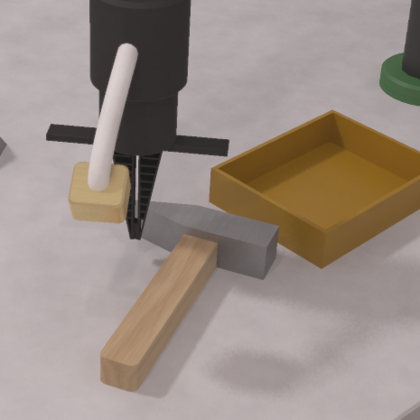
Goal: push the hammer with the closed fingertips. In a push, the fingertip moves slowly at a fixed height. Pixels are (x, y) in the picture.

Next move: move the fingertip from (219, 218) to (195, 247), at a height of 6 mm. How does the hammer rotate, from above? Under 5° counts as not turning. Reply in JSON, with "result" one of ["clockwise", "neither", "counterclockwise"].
{"result": "counterclockwise"}
